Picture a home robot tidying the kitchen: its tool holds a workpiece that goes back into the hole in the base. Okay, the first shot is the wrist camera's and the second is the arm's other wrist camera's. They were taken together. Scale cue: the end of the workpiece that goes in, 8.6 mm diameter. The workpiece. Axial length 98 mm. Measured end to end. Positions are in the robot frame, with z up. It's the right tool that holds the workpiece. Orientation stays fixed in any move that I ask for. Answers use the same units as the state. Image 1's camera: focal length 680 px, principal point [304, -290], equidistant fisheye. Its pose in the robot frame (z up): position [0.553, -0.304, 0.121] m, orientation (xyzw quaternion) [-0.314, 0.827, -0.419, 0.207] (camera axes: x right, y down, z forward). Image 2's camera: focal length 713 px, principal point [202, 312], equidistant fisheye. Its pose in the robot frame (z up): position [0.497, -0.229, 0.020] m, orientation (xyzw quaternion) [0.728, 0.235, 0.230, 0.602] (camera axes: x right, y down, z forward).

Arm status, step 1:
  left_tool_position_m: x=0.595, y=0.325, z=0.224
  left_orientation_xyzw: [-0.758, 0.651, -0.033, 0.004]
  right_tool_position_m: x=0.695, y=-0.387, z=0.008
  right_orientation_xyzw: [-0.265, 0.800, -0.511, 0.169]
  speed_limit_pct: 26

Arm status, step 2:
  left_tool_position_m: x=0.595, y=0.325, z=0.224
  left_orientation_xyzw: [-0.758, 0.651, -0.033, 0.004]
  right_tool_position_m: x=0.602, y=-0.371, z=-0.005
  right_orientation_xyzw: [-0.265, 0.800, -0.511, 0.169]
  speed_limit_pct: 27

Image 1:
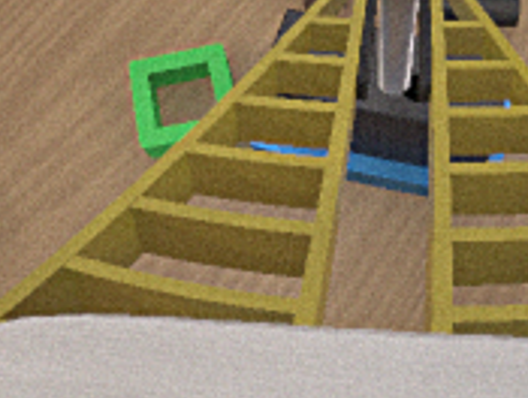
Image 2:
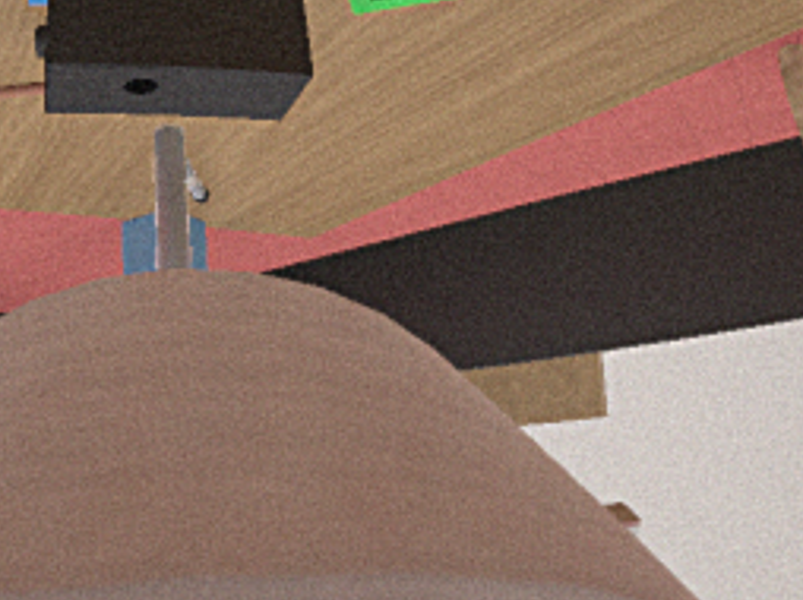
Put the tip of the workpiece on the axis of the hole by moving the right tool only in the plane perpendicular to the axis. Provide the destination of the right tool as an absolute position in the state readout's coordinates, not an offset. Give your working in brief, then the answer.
Now at x=0.602, y=-0.371, z=-0.005
Move by x=-0.003, y=-0.009, z=0.000
x: 0.602 - 0.003 = 0.599
y: -0.371 - 0.009 = -0.380
z: -0.005 + 0.000 = -0.005
So: x=0.599, y=-0.380, z=-0.005
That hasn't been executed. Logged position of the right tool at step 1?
x=0.695, y=-0.387, z=0.008
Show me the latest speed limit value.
27%
